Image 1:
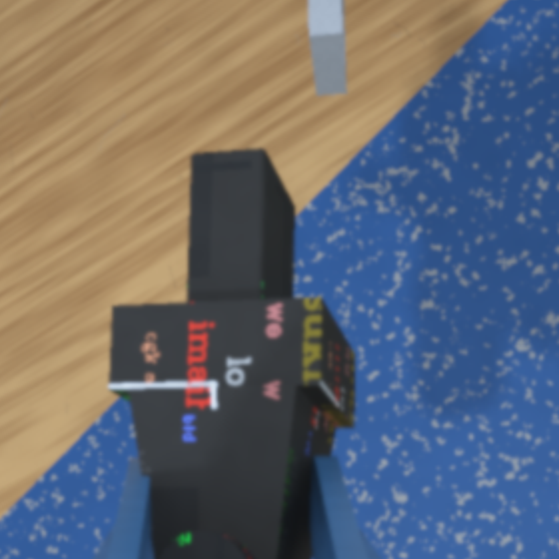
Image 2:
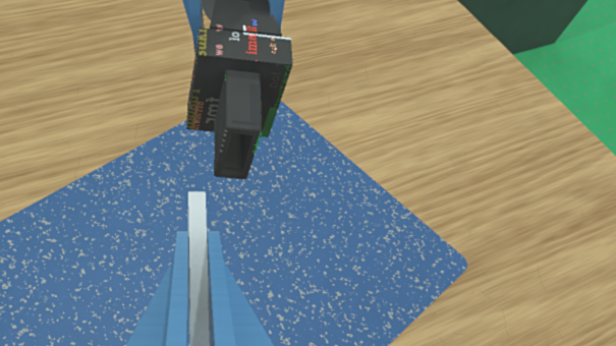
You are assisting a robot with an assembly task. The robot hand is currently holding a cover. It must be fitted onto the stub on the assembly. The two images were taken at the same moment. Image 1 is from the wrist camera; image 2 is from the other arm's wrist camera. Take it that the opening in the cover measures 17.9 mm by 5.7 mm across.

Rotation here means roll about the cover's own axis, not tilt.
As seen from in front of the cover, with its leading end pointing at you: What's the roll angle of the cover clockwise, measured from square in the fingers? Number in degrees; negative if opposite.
13

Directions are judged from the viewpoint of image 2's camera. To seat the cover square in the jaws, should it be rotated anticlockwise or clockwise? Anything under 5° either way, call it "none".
Anticlockwise

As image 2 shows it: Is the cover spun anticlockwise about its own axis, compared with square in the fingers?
No
